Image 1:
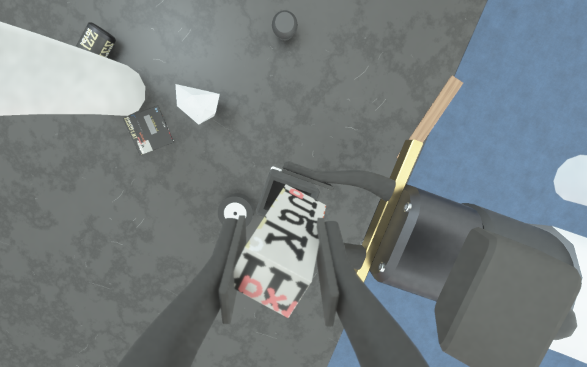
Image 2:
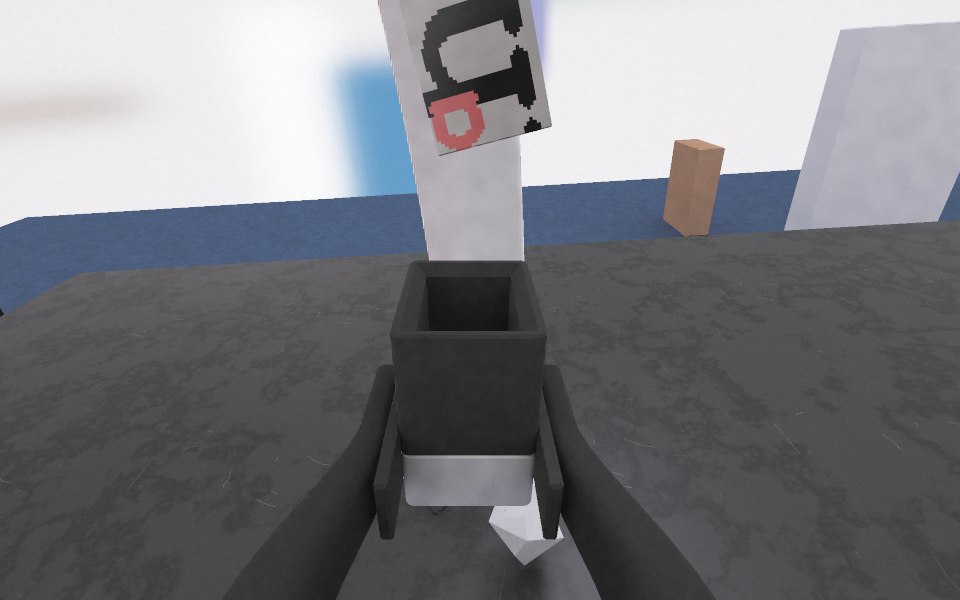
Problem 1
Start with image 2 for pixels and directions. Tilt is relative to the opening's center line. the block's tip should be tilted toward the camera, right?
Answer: no
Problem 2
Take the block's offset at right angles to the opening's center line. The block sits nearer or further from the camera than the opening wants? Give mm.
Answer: Nearer, 2.6 mm.
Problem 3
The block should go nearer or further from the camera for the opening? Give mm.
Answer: Further, 2.6 mm.
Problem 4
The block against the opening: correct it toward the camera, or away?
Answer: away
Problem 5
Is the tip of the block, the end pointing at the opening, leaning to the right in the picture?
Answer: Yes
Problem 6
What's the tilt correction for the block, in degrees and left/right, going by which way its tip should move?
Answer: 14° left
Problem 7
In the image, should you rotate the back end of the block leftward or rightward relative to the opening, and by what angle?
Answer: Rightward, 14°
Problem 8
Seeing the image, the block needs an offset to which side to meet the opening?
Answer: The left
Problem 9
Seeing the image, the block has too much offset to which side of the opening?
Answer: The right
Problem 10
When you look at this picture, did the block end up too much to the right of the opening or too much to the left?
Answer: right
